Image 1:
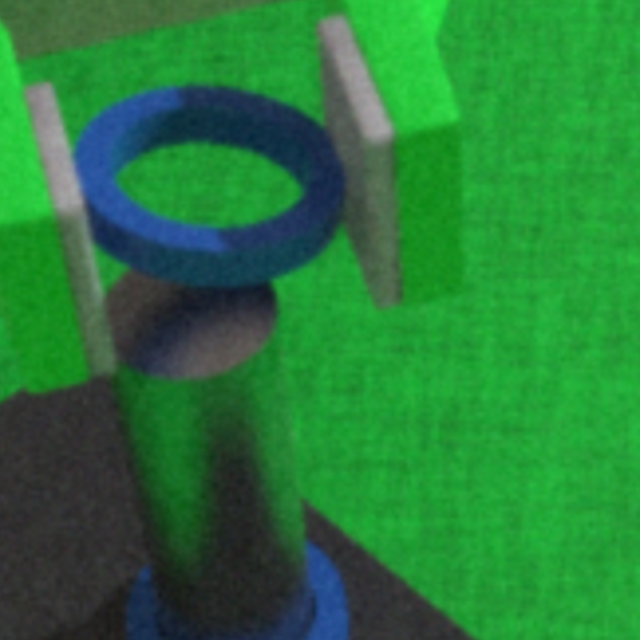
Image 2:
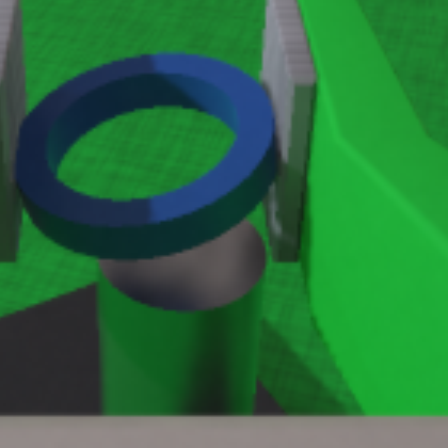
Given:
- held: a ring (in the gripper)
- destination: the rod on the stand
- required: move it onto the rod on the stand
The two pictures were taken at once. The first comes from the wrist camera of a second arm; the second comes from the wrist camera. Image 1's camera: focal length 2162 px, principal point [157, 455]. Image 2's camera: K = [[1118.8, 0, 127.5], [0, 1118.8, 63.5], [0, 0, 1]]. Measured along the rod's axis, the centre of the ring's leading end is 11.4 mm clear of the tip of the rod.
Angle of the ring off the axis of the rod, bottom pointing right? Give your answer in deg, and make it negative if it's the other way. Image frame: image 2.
+10
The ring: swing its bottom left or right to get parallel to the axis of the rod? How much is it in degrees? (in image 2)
10° left
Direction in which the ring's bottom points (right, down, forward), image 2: [0.18, 0.80, 0.57]
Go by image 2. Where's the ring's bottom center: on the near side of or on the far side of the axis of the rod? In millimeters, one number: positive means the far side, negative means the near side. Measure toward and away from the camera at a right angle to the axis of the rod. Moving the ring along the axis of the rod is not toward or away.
-2
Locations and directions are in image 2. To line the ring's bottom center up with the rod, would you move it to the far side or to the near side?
Far side
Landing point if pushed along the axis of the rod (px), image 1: [219, 292]
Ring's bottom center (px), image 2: [149, 167]
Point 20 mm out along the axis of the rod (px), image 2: [187, 78]
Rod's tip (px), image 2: [181, 250]
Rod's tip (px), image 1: [187, 312]
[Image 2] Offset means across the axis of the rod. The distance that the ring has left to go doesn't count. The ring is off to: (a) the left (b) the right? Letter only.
a
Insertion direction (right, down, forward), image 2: [0.00, 0.85, 0.53]
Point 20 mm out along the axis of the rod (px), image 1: [161, 149]
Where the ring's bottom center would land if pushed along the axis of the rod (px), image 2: [147, 261]
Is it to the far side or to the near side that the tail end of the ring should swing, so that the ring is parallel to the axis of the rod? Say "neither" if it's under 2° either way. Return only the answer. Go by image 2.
Far side
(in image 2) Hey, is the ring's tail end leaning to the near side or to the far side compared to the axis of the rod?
Near side
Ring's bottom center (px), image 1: [206, 202]
